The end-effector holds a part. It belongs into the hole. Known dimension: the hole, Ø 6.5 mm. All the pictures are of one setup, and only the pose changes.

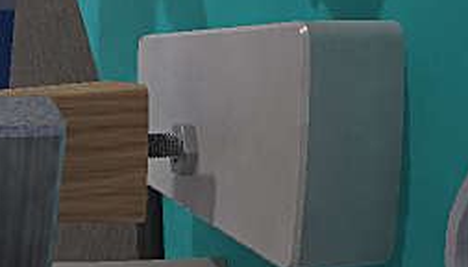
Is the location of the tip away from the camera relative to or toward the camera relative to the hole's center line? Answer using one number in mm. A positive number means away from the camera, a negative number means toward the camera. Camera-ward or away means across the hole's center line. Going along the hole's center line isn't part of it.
-2.4
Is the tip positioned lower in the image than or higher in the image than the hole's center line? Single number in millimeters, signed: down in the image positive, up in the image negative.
-1.2

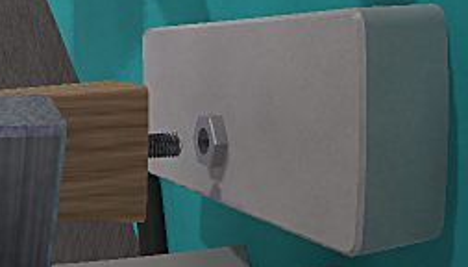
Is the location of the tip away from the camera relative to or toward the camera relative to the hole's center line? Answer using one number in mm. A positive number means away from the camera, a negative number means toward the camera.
-0.1
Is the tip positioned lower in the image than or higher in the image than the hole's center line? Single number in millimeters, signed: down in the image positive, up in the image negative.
0.2

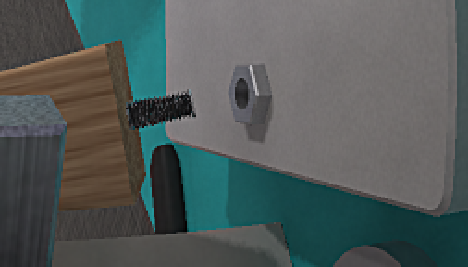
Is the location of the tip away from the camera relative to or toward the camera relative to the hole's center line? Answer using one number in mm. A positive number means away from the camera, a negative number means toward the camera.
-2.8
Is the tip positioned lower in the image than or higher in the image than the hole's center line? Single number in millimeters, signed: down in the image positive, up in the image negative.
1.3

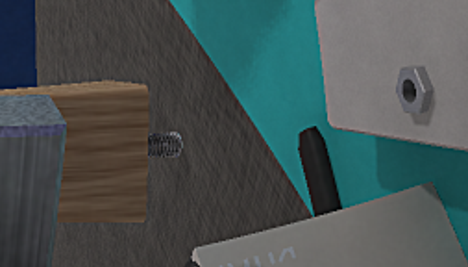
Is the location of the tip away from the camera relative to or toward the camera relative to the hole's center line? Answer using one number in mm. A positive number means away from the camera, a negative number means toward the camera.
1.3

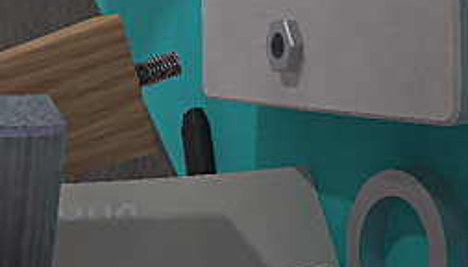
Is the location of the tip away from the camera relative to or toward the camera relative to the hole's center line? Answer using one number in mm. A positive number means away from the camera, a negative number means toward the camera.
-2.4
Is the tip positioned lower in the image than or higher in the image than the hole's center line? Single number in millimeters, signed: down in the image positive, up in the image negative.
3.0

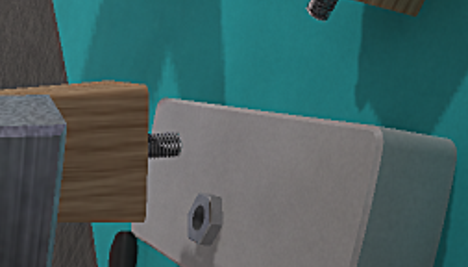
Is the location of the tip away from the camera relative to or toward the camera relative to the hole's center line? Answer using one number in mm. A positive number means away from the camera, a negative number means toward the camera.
-5.2
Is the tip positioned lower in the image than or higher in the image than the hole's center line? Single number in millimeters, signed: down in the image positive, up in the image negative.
-16.7

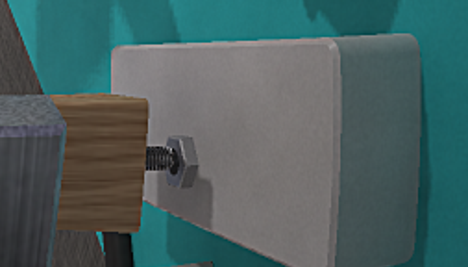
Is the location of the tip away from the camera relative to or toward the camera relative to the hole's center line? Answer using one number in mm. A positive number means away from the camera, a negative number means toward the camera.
1.9
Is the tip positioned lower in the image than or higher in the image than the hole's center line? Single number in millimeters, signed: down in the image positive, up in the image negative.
-1.0

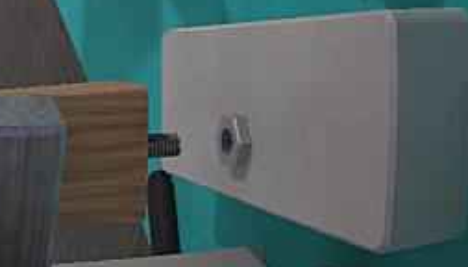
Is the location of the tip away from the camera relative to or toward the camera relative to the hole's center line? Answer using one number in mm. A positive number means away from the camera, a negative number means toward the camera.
0.0
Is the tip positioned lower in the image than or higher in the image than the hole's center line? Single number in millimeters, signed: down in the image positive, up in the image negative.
0.0
